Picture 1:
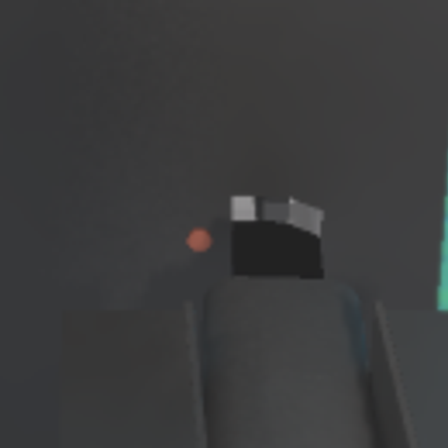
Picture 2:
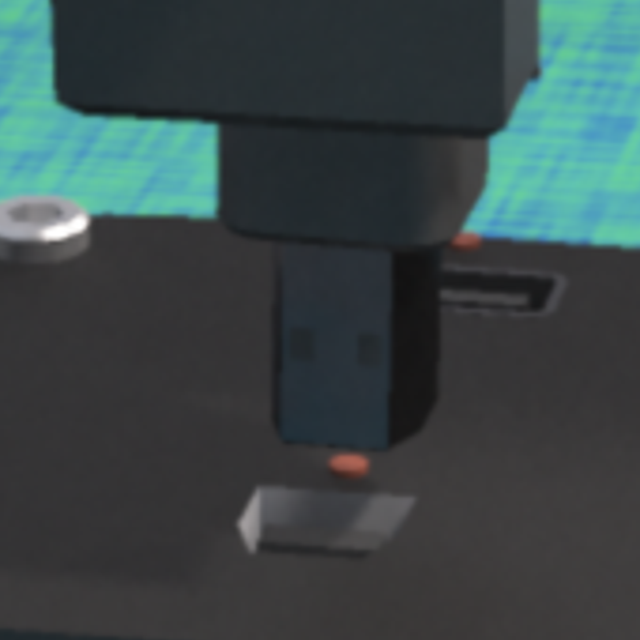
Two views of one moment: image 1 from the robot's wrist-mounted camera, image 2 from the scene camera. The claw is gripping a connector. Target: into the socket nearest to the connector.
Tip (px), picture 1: (274, 261)
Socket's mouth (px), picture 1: (276, 239)
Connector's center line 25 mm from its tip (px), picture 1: (286, 446)
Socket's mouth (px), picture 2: (321, 523)
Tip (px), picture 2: (348, 422)
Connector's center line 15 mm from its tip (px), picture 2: (354, 153)
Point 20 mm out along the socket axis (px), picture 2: (318, 170)
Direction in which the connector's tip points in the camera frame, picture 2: [-0.07, 0.95, 0.30]
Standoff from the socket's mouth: 6 mm
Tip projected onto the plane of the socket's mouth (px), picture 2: (349, 520)
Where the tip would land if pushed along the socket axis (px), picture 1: (269, 225)

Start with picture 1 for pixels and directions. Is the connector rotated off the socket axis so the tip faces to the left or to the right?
Right

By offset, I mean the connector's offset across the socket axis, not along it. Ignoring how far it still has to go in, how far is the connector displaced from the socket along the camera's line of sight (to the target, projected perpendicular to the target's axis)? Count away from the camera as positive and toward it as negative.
-1 mm

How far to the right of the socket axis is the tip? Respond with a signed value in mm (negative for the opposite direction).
0

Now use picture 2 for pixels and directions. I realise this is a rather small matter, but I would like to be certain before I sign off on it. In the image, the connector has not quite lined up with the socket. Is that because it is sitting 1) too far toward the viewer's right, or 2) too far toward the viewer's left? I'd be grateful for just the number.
1
